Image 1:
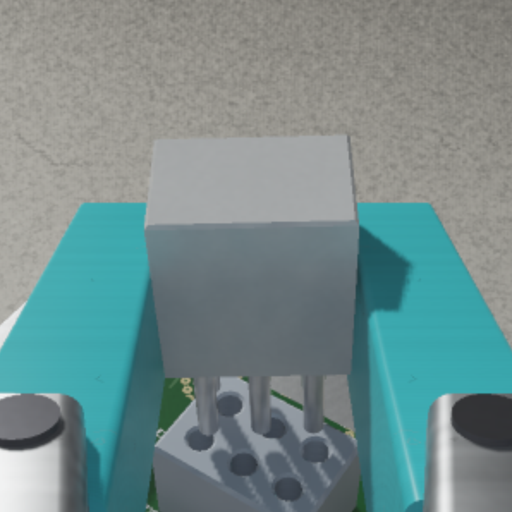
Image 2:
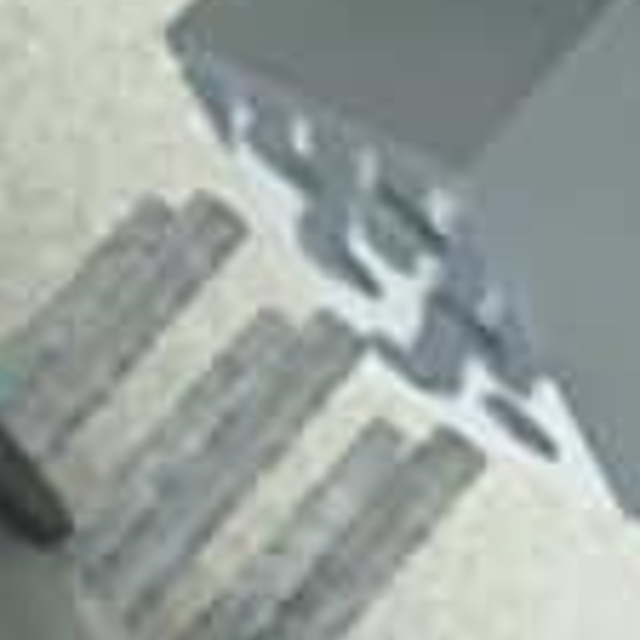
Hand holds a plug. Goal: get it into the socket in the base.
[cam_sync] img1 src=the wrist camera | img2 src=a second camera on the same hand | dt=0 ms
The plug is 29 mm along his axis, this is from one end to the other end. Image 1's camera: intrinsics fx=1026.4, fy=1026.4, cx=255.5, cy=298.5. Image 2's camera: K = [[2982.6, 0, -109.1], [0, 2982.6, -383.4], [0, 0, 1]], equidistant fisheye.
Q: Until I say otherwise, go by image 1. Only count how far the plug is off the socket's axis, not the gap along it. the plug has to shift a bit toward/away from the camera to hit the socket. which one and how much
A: toward, 3 mm

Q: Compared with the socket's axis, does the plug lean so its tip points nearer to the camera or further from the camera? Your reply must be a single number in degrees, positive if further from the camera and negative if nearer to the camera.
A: -1.4

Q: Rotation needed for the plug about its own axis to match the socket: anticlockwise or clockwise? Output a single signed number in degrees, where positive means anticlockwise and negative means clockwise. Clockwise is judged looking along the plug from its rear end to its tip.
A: -33.2

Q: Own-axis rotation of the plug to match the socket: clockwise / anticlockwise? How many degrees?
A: Clockwise, 33.2°

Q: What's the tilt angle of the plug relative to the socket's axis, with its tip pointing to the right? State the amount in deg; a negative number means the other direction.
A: 1.8
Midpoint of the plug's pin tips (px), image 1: [261, 405]
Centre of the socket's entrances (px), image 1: [258, 444]
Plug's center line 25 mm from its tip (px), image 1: [253, 215]
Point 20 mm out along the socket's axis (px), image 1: [258, 306]
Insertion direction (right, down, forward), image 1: [0.00, 0.68, 0.73]
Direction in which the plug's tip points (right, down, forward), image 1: [0.03, 0.70, 0.72]
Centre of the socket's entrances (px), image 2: [402, 294]
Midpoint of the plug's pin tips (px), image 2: [315, 328]
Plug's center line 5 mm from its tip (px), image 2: [206, 453]
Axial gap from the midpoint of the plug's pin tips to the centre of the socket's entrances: 2 mm
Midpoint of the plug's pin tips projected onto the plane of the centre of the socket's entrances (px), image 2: [349, 289]
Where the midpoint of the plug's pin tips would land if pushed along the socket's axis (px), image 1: [260, 415]

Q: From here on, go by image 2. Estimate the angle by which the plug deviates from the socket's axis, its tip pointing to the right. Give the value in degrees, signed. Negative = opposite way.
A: -1.3

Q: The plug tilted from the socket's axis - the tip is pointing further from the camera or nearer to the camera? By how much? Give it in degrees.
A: Nearer, 1.9°

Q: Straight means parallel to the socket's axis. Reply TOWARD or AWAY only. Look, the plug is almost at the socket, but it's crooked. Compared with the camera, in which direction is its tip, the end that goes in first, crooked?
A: TOWARD
